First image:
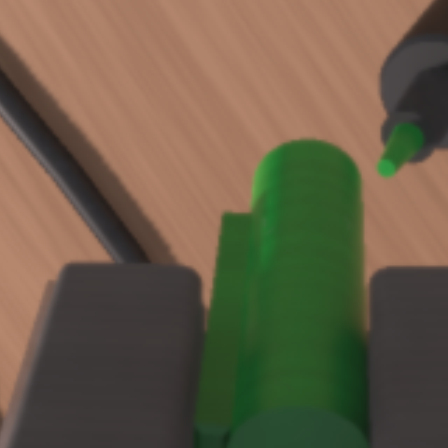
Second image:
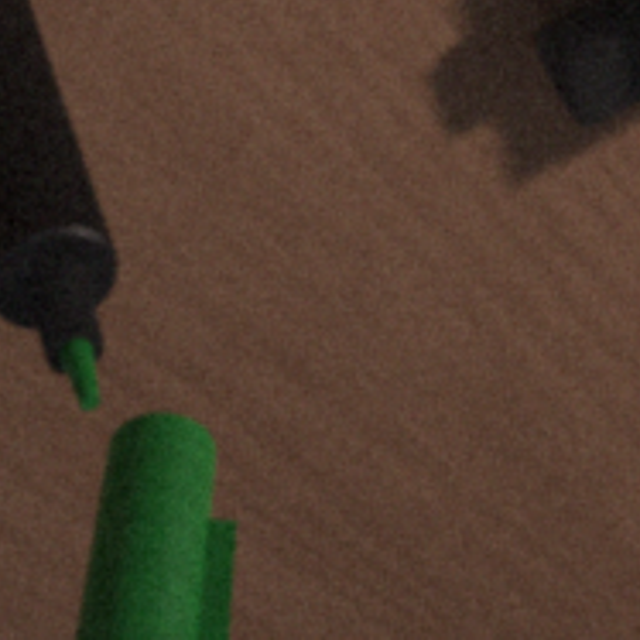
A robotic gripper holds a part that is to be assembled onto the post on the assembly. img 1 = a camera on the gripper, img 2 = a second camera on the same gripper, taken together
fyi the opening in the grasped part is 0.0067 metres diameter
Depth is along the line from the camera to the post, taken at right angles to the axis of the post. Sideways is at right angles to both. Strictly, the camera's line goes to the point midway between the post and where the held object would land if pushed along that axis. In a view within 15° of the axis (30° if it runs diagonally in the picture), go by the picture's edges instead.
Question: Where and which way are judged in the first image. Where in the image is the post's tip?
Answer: (385, 168)
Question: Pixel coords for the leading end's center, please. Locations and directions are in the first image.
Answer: (307, 184)
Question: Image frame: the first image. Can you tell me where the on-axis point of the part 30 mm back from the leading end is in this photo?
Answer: (301, 387)
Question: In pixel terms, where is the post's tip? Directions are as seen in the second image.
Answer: (90, 403)
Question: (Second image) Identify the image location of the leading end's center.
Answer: (162, 449)
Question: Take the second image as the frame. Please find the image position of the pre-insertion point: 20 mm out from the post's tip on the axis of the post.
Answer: (142, 587)
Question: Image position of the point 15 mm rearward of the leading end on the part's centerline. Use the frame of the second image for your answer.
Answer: (142, 601)
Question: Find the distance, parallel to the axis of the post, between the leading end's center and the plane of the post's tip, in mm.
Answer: 7 mm
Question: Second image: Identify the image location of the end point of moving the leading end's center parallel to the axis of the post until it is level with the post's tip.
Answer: (144, 395)
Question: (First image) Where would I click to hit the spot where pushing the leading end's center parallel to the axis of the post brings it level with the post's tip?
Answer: (334, 152)
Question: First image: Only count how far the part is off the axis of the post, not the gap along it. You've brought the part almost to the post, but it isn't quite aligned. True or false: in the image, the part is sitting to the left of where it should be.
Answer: True
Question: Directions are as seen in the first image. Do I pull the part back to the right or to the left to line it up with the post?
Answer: right
